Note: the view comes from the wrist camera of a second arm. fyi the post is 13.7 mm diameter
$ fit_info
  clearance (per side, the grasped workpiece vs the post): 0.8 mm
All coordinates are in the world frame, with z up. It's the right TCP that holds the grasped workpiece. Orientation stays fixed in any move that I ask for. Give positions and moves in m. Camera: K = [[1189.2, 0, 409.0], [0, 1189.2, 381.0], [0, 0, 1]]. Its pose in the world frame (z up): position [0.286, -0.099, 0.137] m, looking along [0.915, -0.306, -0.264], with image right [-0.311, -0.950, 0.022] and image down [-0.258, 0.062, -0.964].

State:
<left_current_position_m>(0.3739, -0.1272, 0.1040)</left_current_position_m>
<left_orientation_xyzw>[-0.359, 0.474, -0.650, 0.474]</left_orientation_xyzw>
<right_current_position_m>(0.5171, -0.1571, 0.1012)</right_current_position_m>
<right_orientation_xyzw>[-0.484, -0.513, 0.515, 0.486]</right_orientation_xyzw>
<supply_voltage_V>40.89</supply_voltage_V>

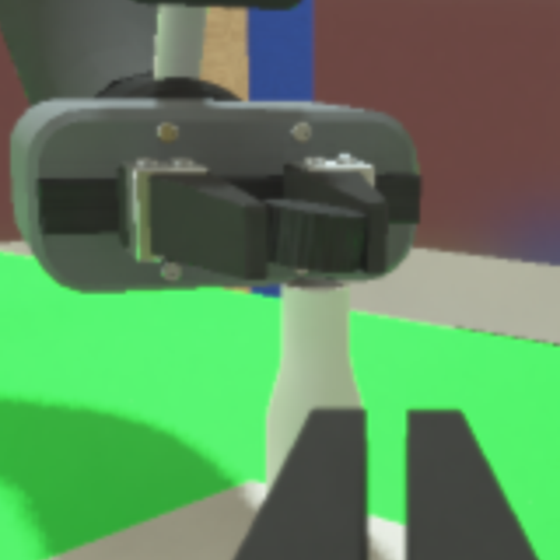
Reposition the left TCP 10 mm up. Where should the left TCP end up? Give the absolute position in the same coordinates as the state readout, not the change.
(0.3739, -0.1272, 0.1140)
